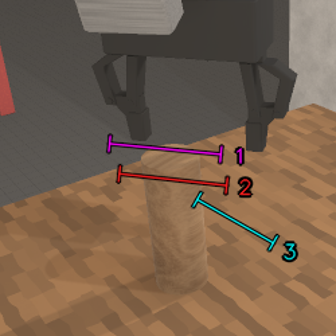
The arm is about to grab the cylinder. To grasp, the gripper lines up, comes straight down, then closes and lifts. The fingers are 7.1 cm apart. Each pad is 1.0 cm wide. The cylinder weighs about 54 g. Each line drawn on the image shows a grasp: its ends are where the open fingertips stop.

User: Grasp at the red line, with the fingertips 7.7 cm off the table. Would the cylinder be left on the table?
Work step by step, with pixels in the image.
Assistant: Open fingertips: (119, 173) and (226, 185)
Way in: clear.
The fingers overlap it by 1.6 cm from their tips.
Width at the pads: 3.4 cm
Once gripped, the pads press on it head-on.
Weight: about 54 g
Center of mass: (176, 220), 0.0 cm horizontally from the middle of where it's gripped
The pads can hold that.
Answer: No
